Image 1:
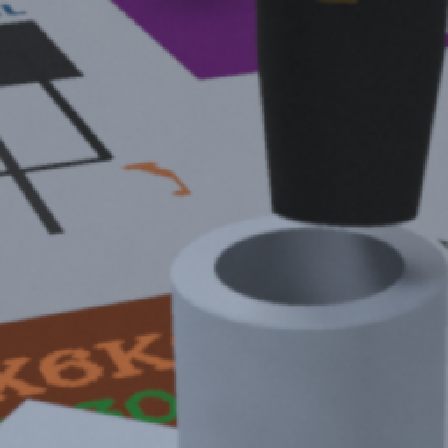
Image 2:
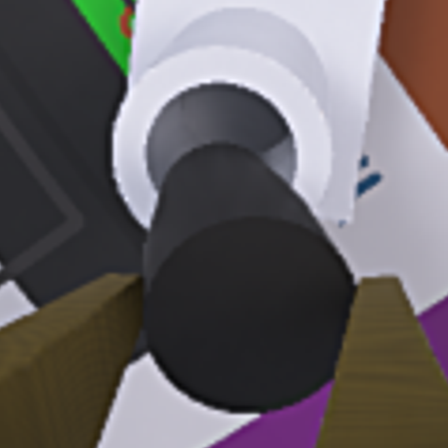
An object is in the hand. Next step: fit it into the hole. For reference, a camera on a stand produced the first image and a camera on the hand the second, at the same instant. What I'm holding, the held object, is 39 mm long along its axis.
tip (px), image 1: (344, 211)
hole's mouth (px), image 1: (309, 264)
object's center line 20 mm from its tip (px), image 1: (350, 46)
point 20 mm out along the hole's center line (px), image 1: (308, 111)
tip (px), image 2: (219, 201)
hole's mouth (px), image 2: (220, 158)
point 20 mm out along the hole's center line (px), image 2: (207, 202)
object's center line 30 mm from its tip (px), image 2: (243, 285)
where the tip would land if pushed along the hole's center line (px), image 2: (223, 185)
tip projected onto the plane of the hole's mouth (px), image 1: (344, 266)
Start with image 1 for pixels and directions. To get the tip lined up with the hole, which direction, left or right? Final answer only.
left
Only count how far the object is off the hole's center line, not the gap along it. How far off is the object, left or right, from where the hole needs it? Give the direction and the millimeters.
4 mm right
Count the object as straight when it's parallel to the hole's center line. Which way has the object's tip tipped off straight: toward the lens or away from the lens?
Toward the lens, by 10.3°.
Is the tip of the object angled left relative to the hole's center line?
yes
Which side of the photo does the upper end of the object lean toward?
The right.
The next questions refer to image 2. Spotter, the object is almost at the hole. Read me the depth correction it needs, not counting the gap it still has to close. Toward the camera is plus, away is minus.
+4 mm
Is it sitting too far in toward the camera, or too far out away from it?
Too far out away from it
